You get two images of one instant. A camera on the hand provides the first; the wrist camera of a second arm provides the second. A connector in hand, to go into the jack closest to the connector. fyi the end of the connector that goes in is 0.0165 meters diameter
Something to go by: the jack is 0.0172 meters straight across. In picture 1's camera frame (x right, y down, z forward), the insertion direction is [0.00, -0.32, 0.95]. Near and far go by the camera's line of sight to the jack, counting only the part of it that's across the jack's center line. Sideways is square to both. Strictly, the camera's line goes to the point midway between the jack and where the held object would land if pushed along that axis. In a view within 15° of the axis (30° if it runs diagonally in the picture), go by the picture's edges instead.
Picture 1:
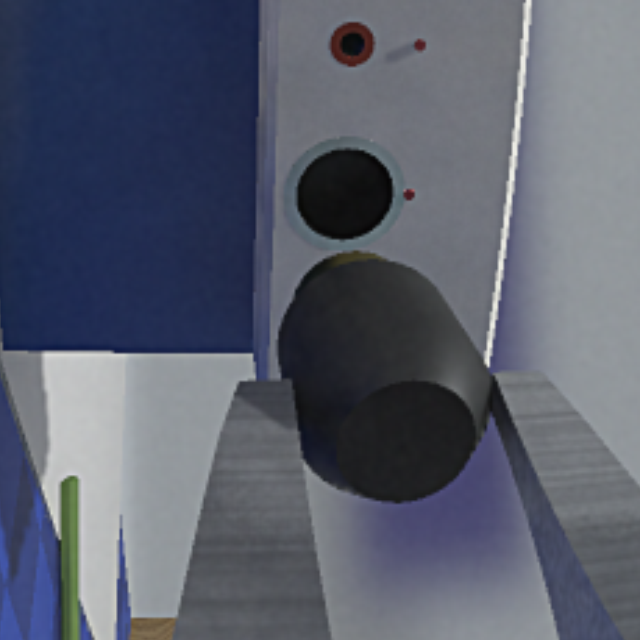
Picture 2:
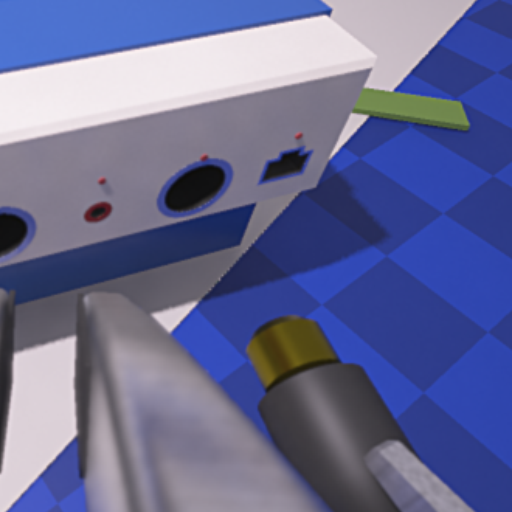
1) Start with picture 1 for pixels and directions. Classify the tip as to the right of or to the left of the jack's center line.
left
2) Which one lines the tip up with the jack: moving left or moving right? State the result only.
right
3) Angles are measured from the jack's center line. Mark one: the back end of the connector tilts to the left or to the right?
right
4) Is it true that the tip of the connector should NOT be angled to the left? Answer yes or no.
yes
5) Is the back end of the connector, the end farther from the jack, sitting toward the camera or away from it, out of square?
Toward the camera
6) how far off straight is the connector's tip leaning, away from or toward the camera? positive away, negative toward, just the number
+5.6°
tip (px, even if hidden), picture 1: (349, 301)
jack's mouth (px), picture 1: (345, 194)
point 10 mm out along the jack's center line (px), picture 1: (353, 217)
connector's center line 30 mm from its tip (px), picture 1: (390, 403)
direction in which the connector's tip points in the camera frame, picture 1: [-0.01, -0.22, 0.98]
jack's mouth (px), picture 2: (195, 189)
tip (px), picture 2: (277, 329)
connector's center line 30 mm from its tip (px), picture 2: (355, 474)
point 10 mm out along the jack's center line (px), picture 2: (214, 217)
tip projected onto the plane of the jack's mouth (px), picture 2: (192, 201)
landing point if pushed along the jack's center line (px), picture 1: (316, 196)
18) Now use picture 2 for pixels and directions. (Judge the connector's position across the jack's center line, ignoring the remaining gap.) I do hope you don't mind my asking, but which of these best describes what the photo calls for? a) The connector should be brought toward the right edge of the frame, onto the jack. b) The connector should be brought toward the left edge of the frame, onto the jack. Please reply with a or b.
a
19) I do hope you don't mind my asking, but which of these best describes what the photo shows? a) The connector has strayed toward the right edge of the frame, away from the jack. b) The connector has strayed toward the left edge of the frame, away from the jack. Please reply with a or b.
b
